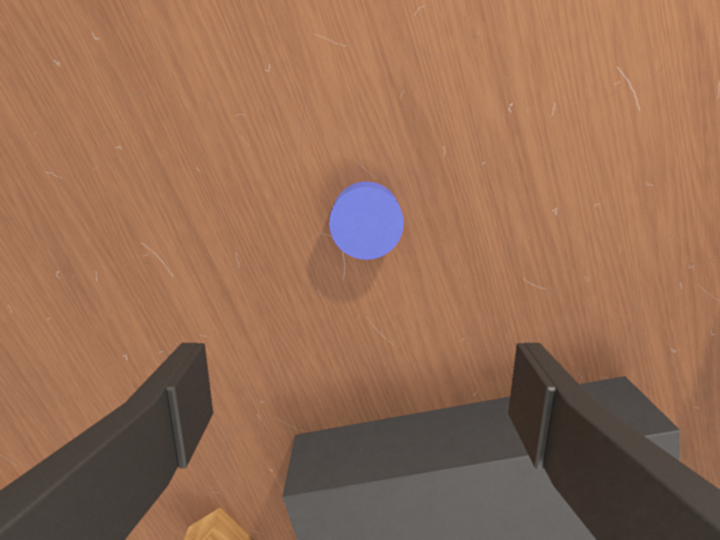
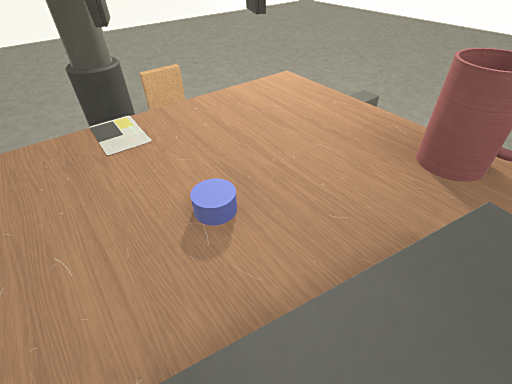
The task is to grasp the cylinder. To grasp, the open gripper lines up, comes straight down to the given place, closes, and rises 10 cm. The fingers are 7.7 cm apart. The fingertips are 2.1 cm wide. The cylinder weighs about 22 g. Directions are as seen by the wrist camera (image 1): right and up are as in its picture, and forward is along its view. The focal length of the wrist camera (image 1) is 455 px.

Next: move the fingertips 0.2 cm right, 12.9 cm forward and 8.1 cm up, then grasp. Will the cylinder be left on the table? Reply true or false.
true

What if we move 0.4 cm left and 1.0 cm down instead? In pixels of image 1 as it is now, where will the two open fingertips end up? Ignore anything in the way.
(194, 418) and (495, 419)

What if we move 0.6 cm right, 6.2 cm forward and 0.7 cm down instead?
(277, 359) and (474, 359)
